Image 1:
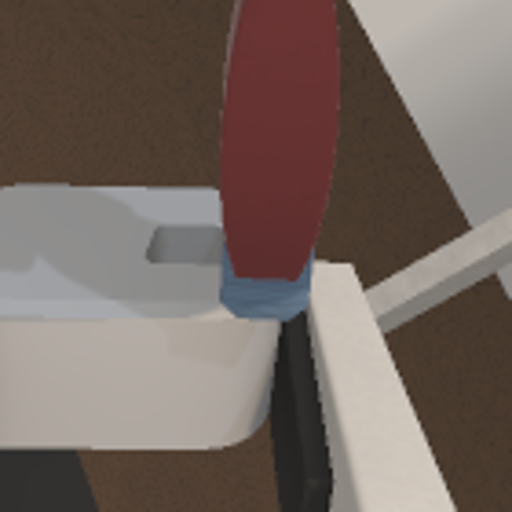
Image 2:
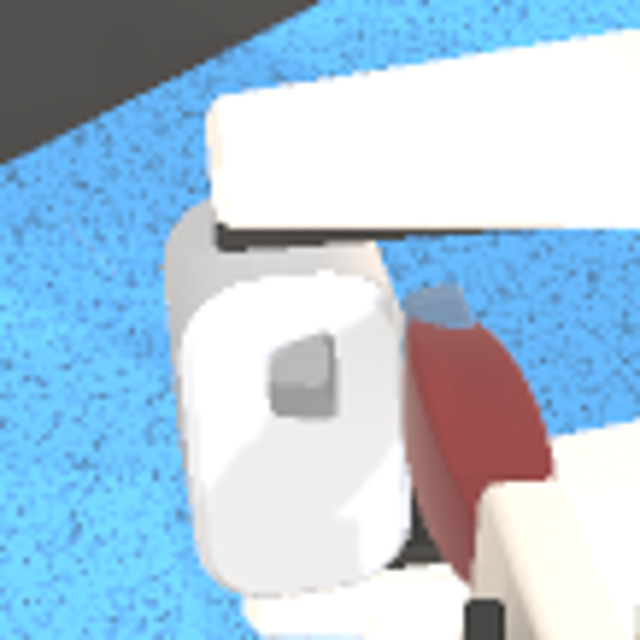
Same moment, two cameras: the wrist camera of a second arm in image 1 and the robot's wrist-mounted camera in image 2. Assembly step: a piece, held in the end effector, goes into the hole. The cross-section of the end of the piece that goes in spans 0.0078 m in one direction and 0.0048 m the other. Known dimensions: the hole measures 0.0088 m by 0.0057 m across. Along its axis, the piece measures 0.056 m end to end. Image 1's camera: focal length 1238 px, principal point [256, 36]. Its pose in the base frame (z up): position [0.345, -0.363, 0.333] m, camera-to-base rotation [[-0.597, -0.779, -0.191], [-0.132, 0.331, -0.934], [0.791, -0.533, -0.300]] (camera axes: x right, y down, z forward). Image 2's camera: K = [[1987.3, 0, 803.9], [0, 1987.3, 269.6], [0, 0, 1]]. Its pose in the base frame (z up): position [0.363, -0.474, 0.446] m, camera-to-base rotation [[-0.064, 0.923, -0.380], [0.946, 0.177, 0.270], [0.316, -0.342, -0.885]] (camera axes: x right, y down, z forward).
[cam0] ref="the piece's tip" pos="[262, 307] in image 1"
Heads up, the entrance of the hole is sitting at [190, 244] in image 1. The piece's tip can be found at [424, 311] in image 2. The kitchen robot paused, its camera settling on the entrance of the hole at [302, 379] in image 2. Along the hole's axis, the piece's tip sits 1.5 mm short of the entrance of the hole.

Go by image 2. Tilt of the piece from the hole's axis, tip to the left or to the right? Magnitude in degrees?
0°

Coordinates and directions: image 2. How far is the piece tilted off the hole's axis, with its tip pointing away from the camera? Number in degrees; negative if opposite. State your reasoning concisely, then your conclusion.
Tip at [424, 311]
30 mm back along its center line: [501, 519]
If it were straight, that would be at [502, 509]
The difference has a component of 8.7 px further from the camera
At about 11.14 px/mm, that's 8.7 / 11.14 = 0.8 mm
Its rear end leans asin(0.8 / 30) = 2° that way, so its tip points nearer to the camera
So: -2

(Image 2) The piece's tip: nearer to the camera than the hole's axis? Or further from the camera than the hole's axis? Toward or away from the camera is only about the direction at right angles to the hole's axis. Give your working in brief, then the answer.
Image 2: tip at [424, 311], hole at [302, 379]
Image 1: tip at [262, 307], hole at [190, 244]
Let g be the gap along the axis, d the offset away from image 2's camera, and s the offset to the right in image 2
s ≈ 11.3 mm
In image 2 it looks -2.9 mm out along the axis: 0.52 g + 0.85 d - 0.05 s = -2.9
In image 1 it looks -5.2 mm out along the axis: 0.76 g - 0.2 d - 0.62 s = -5.2
Solving: g = 1.4 mm, d = -3.6 mm
So: nearer

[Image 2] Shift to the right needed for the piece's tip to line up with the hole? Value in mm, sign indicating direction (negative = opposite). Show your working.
Tip at [424, 311], hole at [302, 379]
Gap along the axis ≈ 1.5 mm
Pushed straight in, it lands at [421, 303]
Its miss has a component of 136.9 px to the right
Scale that way ≈ 12.08 px/mm
Offset = 136.9 / 12.08 = 11.3 mm
So: -11.3
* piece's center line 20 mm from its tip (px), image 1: [277, 124]
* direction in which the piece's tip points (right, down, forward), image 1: [-0.06, 0.86, 0.51]
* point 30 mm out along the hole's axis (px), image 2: [359, 588]
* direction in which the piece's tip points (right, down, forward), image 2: [-0.34, -0.48, 0.81]
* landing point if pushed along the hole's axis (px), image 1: [261, 320]

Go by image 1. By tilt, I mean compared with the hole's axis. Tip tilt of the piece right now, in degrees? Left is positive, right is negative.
-2°

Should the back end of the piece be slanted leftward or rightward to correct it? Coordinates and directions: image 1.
It should be slanted rightward.
